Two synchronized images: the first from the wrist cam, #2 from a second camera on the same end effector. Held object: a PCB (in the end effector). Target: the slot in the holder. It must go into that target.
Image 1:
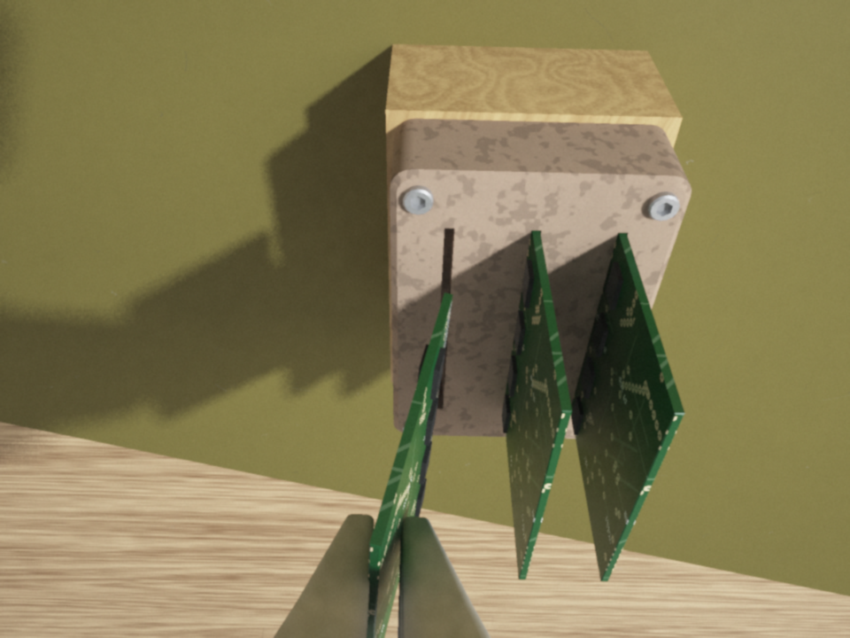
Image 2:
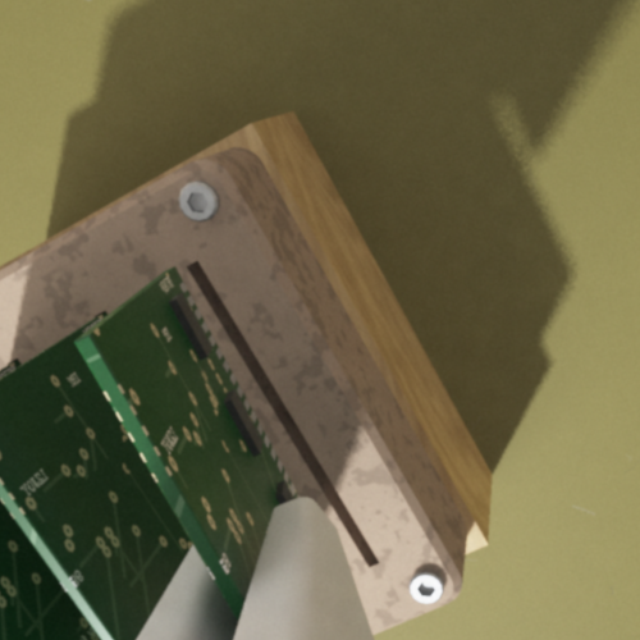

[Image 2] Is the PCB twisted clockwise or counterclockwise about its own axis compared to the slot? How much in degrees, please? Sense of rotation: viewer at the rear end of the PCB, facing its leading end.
3 degrees clockwise
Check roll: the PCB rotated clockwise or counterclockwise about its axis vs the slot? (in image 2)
Clockwise
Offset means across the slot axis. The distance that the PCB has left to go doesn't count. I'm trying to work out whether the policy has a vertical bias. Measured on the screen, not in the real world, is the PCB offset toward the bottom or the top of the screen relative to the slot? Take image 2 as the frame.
Top
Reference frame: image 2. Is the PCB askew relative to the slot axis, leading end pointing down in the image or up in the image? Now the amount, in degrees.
5 degrees down
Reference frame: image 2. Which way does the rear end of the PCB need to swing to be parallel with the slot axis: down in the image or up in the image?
Down
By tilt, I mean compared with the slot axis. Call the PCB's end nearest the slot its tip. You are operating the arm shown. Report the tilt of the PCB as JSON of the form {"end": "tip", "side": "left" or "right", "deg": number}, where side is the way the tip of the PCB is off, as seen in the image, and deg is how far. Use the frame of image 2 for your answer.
{"end": "tip", "side": "left", "deg": 11}
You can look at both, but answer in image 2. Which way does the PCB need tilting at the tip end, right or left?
Right
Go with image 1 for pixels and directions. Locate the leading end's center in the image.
(435, 391)
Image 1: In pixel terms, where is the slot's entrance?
(443, 330)
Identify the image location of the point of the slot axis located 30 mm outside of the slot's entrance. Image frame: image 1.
(444, 438)
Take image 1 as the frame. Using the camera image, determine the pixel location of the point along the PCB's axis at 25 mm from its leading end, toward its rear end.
(407, 492)
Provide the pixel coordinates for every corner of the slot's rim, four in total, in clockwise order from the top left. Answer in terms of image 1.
(444, 229), (454, 230), (443, 407), (435, 407)
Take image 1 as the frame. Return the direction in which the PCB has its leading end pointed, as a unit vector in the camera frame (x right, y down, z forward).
[0.21, -0.67, 0.71]
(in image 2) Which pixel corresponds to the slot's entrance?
(287, 422)
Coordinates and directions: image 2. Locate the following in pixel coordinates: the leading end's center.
(267, 448)
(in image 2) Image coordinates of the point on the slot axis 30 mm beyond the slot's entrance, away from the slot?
(238, 501)
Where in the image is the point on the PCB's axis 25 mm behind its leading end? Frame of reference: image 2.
(256, 509)
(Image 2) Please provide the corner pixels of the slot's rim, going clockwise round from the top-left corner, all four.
(187, 268), (198, 262), (378, 561), (368, 565)
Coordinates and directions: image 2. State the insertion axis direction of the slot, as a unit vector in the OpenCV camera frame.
[0.07, -0.35, 0.93]
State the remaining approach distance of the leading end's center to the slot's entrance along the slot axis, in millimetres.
17 mm
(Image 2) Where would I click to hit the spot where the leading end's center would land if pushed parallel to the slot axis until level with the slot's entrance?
(292, 408)
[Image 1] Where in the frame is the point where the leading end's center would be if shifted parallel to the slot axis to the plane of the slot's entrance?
(435, 334)
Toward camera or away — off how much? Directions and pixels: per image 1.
2 mm away from the camera.
